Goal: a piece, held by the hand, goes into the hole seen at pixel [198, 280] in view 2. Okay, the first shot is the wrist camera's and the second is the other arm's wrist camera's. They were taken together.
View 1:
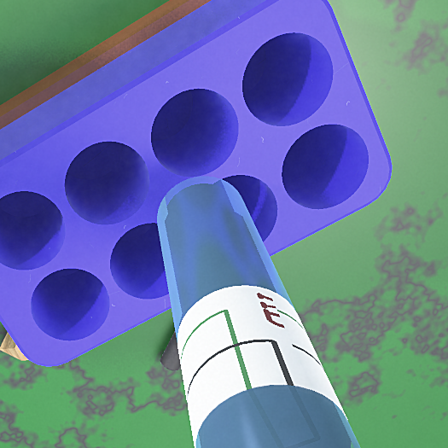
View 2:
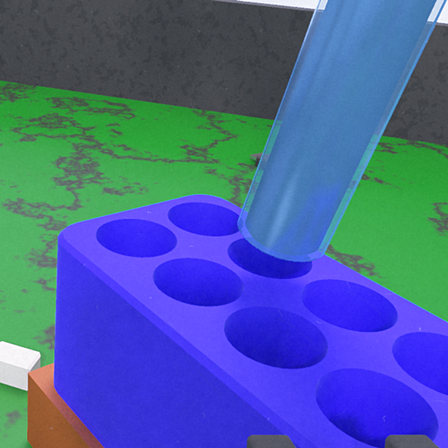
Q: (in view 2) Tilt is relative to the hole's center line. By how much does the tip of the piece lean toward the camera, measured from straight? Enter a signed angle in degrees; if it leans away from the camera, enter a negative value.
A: -4°
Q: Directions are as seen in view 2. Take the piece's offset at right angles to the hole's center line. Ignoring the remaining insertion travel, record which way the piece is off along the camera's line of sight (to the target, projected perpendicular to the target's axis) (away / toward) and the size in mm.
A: Away, 7 mm
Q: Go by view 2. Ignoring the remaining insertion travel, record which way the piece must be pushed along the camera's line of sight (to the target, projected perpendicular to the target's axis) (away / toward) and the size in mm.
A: Toward, 7 mm
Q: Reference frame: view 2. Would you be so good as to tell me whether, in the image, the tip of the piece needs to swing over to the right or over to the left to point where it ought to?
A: It needs to swing 8° over to the right.
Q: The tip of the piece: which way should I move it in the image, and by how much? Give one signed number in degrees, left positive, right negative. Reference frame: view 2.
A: -8°
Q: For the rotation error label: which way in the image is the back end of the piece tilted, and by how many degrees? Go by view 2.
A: Right, 8°
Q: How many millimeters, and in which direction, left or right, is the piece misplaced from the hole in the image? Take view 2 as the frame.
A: 20 mm, right
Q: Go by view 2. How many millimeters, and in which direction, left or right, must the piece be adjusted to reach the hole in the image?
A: 20 mm, left
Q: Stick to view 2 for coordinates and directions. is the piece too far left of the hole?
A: no
